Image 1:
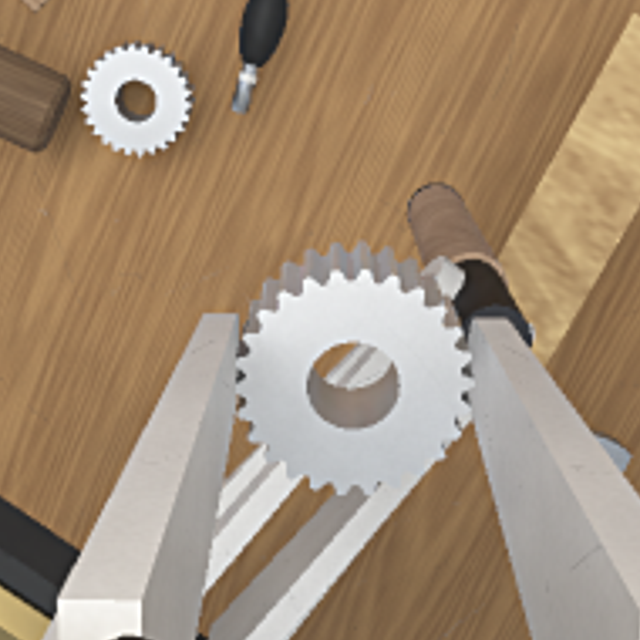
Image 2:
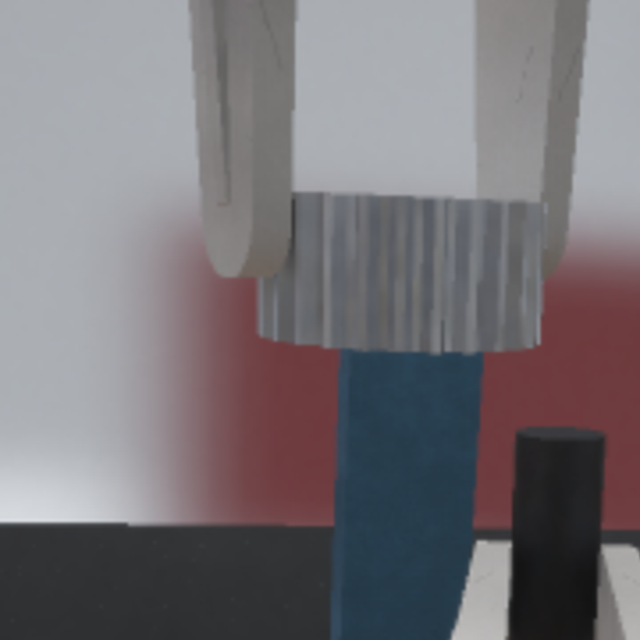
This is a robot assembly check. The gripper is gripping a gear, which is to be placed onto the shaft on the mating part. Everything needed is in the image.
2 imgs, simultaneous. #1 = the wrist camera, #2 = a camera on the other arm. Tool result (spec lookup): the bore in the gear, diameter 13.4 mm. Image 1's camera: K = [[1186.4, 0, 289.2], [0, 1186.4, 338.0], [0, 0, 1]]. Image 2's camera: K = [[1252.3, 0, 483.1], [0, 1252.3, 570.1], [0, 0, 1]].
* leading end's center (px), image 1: (351, 348)
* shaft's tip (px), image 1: (494, 341)
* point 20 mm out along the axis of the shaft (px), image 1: (512, 380)
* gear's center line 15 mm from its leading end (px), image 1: (353, 382)
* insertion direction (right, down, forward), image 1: [0.03, -0.30, 0.95]
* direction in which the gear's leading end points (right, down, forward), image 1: [0.03, -0.32, 0.95]
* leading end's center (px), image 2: (400, 337)
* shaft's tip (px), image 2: (560, 432)
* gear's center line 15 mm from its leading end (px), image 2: (402, 211)
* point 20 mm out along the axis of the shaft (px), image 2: (567, 281)
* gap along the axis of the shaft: 0.0129 m
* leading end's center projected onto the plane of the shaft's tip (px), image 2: (398, 441)
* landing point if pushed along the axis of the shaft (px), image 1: (349, 324)
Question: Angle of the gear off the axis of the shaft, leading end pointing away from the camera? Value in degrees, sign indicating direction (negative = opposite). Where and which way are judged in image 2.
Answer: 1
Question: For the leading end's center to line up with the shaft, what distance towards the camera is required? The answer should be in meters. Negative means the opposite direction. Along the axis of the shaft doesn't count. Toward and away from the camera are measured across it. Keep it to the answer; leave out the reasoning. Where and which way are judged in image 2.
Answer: -0.0120
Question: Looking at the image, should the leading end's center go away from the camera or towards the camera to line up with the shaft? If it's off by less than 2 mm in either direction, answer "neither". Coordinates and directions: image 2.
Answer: away
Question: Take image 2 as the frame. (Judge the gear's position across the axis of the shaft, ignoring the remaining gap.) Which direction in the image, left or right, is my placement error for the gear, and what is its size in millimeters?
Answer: Left, 21.1 mm
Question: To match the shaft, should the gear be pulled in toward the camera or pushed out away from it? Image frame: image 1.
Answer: Pushed out
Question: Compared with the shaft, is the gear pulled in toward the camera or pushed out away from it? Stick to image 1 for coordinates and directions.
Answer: Pulled in
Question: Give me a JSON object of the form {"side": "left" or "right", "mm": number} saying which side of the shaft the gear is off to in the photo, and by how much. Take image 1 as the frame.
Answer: {"side": "left", "mm": 22.5}
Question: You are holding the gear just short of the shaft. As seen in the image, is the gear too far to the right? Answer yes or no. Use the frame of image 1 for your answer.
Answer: No
